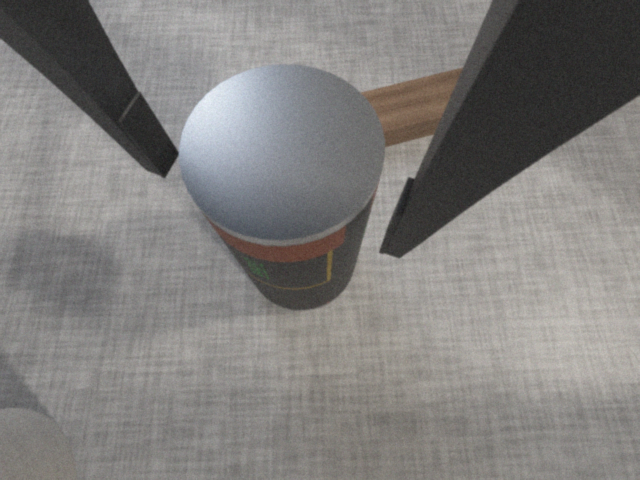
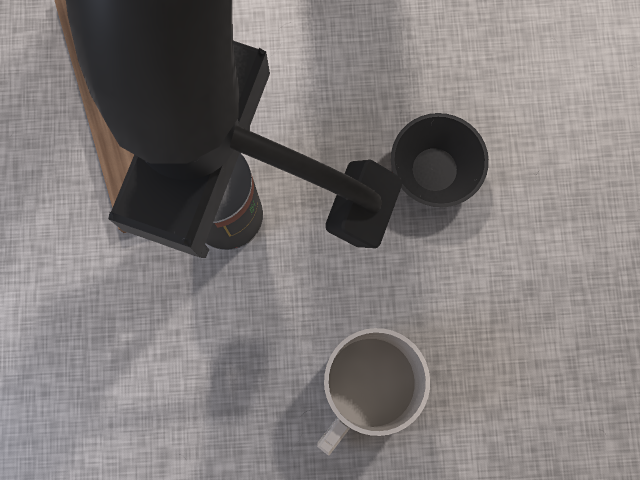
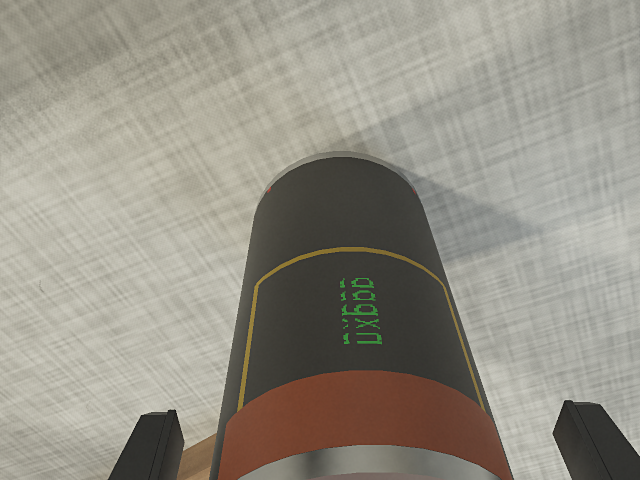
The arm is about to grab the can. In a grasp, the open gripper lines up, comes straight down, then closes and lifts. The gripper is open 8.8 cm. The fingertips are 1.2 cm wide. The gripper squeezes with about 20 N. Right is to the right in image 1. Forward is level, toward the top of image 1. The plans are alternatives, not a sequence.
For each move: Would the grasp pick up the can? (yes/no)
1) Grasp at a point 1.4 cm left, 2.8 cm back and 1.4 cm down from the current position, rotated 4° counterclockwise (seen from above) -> no
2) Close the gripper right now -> yes
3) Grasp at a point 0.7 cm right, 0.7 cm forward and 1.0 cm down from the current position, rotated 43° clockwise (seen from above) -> yes
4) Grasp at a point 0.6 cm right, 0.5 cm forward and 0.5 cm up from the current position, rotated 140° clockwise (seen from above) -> yes
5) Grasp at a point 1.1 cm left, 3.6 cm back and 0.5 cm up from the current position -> no
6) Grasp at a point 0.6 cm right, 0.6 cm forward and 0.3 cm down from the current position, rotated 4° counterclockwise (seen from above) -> yes
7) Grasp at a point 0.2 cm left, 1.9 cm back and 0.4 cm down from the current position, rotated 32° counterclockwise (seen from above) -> no
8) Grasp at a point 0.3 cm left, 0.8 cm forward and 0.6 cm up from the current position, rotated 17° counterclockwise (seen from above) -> yes
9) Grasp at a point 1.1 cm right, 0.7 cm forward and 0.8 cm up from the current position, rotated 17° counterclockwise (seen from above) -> yes
